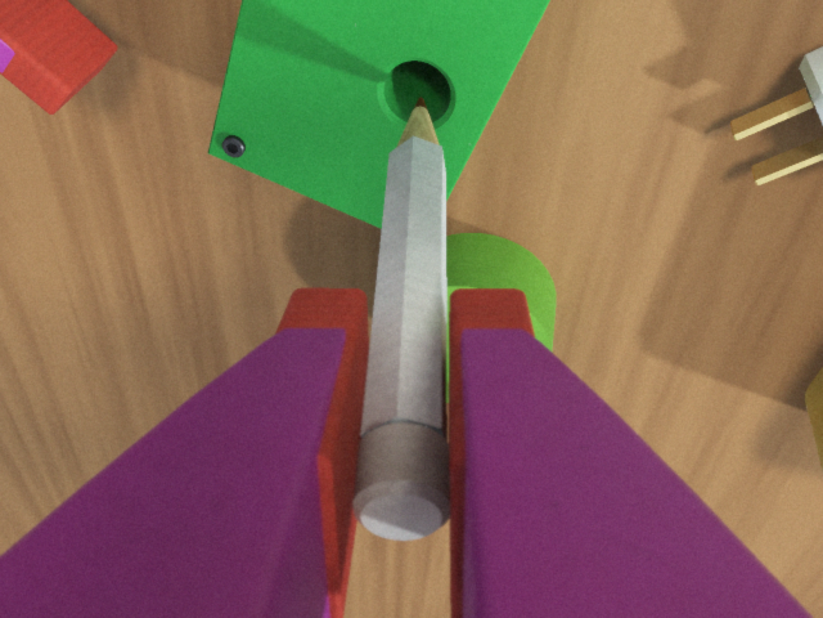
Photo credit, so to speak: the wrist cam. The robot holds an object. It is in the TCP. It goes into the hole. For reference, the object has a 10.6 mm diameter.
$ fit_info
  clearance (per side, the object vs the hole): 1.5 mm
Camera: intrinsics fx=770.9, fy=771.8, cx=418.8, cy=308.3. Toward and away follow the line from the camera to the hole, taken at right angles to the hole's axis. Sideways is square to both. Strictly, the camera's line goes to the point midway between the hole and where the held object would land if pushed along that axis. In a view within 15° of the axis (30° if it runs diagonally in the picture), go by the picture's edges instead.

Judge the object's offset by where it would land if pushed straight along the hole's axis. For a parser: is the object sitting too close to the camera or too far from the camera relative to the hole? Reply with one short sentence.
It is too close to the camera.

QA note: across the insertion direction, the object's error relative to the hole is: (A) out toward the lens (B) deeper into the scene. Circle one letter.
A

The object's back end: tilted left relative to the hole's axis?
no

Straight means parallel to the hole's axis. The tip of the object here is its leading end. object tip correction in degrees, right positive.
9

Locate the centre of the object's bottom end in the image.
(420, 99)

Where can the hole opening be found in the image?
(416, 96)

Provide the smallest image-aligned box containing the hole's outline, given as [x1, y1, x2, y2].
[382, 63, 450, 127]

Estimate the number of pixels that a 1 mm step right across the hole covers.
5.0

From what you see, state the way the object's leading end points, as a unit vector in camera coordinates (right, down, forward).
[0.02, -0.67, 0.75]

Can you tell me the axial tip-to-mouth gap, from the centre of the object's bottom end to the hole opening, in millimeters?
2

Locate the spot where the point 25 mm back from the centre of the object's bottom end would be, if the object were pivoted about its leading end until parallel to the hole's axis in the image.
(394, 165)

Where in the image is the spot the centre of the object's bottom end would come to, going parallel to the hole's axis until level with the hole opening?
(422, 95)
